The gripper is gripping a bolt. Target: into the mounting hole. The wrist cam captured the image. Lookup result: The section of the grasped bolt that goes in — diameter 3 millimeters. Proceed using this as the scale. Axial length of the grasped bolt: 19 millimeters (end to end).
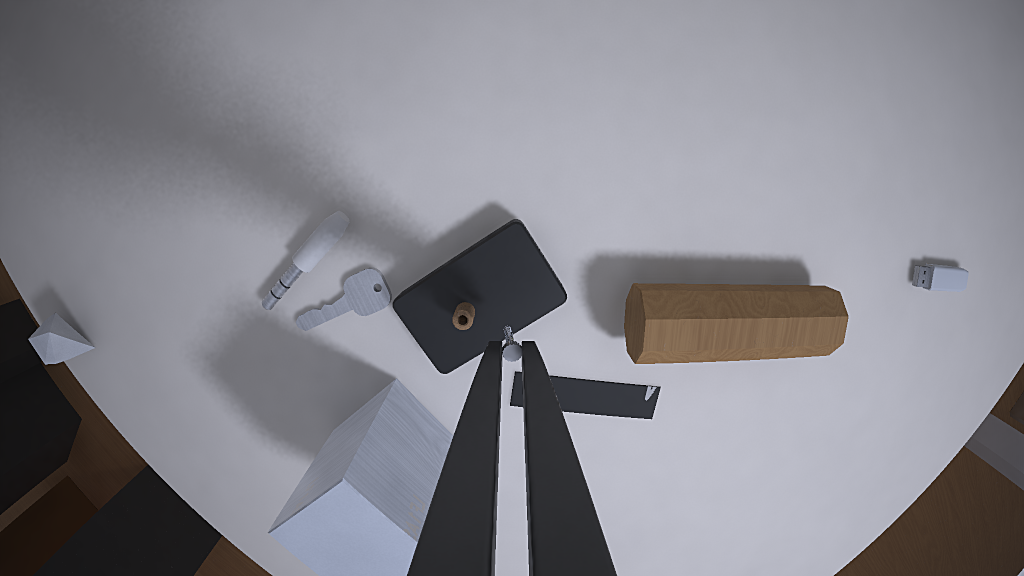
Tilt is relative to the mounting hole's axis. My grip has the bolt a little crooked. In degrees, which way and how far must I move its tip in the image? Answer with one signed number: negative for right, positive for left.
-7.7°
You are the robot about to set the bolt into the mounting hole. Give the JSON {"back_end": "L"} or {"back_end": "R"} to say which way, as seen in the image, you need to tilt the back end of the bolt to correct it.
{"back_end": "L"}
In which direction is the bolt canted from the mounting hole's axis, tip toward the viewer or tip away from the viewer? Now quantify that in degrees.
Toward, 7.3 deg
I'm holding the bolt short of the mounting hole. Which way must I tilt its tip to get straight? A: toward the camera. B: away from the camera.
B
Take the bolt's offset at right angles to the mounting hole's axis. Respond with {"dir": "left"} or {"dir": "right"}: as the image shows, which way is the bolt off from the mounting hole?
{"dir": "right"}
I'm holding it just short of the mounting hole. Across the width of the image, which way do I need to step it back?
To the left.
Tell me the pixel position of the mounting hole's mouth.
(462, 320)
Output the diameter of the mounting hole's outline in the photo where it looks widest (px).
10 px
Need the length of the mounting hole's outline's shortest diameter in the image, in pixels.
10 px
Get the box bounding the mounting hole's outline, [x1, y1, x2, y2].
[457, 315, 467, 325]
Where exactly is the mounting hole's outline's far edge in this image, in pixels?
(461, 325)
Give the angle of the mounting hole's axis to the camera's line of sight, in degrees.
18.2 deg
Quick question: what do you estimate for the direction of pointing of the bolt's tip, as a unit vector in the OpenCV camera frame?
[-0.11, -0.37, 0.92]
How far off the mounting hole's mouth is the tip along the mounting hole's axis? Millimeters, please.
3.5 mm
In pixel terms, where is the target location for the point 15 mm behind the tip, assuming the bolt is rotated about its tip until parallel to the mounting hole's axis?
(506, 341)
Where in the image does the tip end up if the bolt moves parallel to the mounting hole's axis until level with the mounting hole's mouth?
(507, 326)
